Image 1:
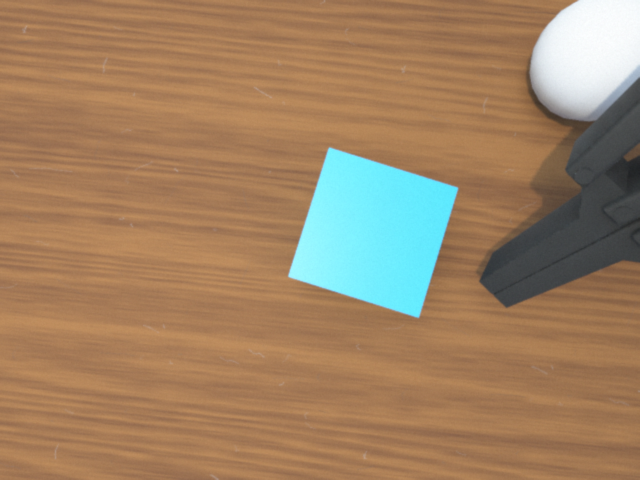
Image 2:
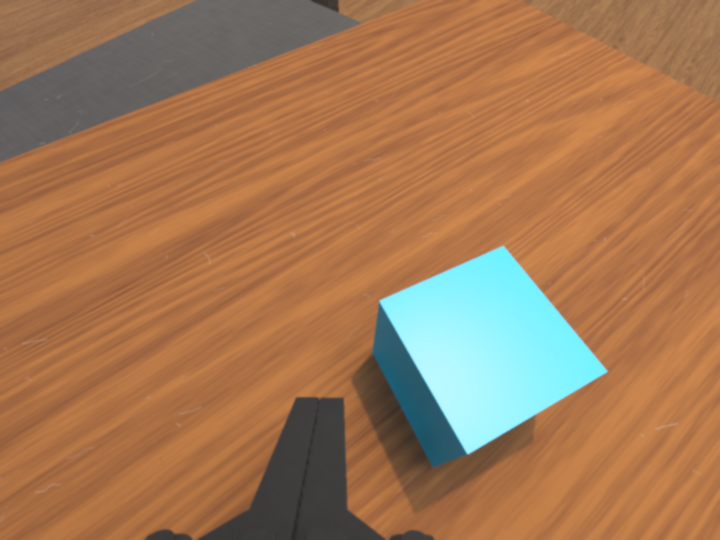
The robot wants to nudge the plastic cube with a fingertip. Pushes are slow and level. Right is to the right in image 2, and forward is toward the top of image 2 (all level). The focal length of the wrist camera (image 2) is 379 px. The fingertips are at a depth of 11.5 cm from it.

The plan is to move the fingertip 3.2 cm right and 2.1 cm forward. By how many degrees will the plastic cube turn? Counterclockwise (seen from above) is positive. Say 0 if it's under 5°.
-16

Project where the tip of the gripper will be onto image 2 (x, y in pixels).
[419, 360]

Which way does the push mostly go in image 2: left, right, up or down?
right

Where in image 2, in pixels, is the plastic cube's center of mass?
[467, 359]
